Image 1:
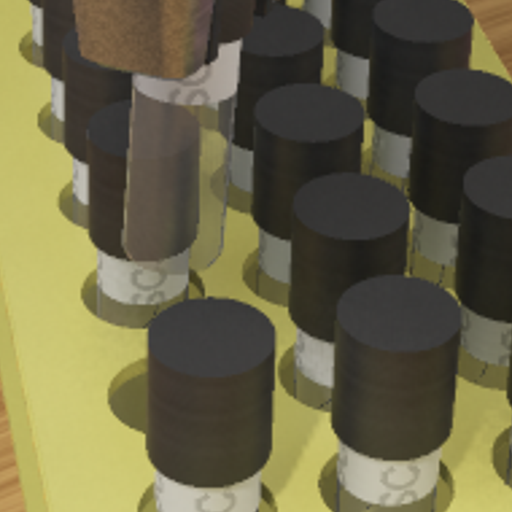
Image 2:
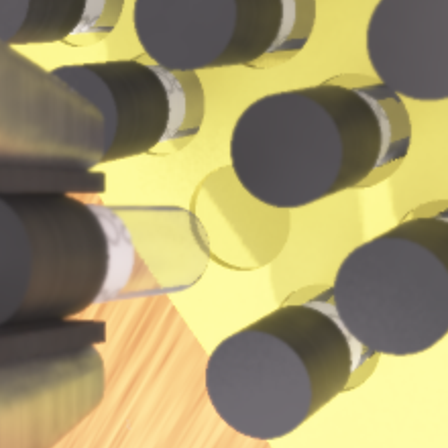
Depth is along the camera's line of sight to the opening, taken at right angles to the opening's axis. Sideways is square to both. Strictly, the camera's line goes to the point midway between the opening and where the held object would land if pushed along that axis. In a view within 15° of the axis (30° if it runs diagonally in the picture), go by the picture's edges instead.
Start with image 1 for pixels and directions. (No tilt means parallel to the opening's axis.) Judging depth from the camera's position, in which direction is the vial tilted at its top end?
Away from the camera's position
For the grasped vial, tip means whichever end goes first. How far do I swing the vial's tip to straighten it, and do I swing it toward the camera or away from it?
8°, away from the camera
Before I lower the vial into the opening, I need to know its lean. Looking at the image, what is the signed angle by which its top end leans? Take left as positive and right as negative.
-3°
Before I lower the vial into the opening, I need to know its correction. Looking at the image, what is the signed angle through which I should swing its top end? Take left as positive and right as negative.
3°
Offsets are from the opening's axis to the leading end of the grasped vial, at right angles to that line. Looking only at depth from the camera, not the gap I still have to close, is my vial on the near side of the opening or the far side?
It's on the near side.
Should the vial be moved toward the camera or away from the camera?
away from the camera
